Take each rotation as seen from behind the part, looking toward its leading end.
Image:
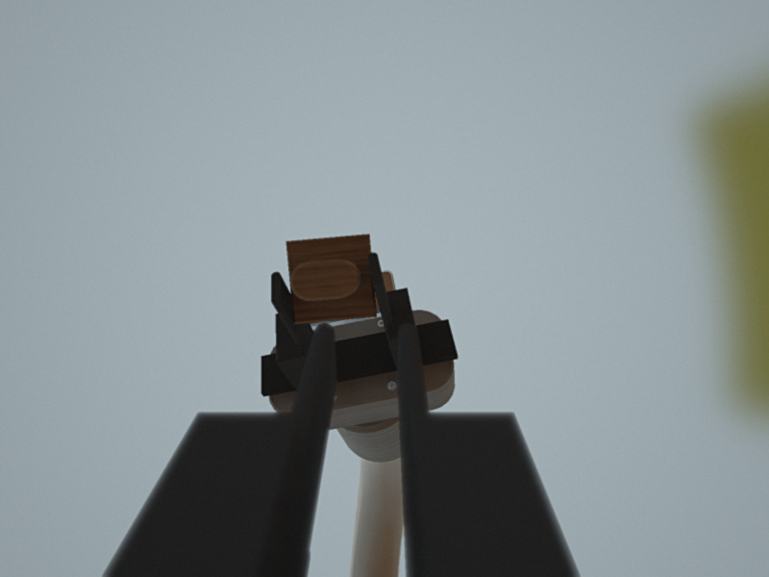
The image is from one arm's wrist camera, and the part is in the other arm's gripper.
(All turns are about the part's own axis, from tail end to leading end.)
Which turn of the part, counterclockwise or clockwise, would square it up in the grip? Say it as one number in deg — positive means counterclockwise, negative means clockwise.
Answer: -6.3
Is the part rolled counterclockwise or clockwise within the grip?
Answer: counterclockwise
